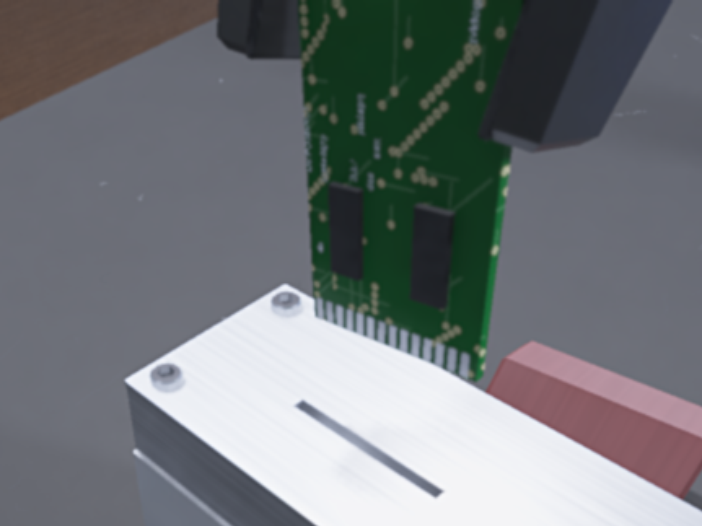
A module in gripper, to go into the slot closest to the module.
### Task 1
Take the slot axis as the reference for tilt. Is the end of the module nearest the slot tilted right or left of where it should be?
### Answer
right
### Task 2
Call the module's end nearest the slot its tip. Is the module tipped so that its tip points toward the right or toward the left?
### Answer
Its tip points toward the right.
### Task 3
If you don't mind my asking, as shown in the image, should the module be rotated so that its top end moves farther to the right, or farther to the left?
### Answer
Its top end should move 7° farther to the right.
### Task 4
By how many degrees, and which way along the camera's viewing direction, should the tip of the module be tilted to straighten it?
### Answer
4° away from the camera
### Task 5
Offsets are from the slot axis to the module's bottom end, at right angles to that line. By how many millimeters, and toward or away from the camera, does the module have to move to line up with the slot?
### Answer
2.2 mm toward the camera.
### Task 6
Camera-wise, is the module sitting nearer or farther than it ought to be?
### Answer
farther
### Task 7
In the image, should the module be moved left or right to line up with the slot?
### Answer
Left
